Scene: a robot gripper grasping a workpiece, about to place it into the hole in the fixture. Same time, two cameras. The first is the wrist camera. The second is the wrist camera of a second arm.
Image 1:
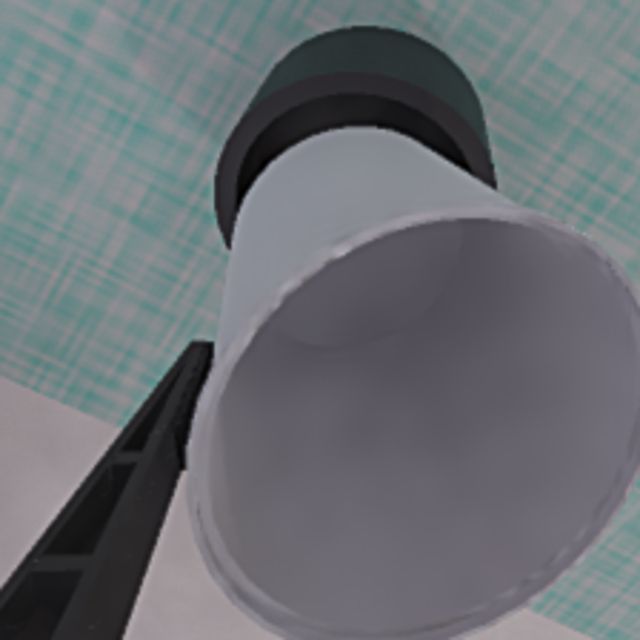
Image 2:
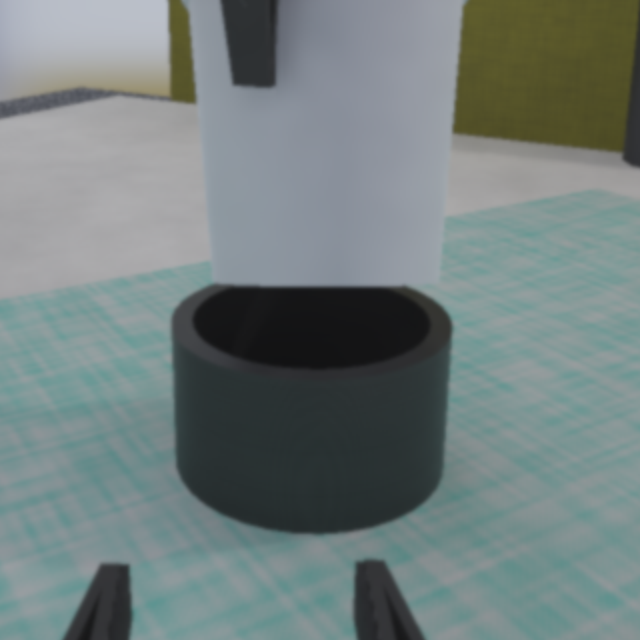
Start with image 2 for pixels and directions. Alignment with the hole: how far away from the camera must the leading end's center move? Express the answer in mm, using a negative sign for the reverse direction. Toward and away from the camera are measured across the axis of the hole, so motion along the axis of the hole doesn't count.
1.3

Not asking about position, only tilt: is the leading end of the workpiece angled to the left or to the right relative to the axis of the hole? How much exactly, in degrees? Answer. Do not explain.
1° right

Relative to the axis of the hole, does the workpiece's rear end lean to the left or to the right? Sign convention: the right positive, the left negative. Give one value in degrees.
-1

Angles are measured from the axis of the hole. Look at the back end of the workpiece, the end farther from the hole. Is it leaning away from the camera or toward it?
Away

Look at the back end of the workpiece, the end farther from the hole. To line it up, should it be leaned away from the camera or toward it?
Toward it
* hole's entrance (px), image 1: (356, 205)
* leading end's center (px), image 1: (354, 241)
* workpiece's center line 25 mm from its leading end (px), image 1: (377, 290)
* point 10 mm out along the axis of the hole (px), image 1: (352, 227)
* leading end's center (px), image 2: (324, 281)
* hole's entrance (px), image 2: (310, 317)
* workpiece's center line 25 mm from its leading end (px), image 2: (324, 180)
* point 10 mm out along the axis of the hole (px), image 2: (311, 279)
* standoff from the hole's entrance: 10.0 mm
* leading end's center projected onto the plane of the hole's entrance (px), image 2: (324, 319)
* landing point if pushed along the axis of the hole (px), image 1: (358, 218)

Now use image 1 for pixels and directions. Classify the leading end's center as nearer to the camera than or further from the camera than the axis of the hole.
further

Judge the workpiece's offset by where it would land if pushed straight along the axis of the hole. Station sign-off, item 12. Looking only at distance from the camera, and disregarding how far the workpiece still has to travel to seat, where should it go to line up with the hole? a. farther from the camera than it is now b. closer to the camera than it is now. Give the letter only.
b
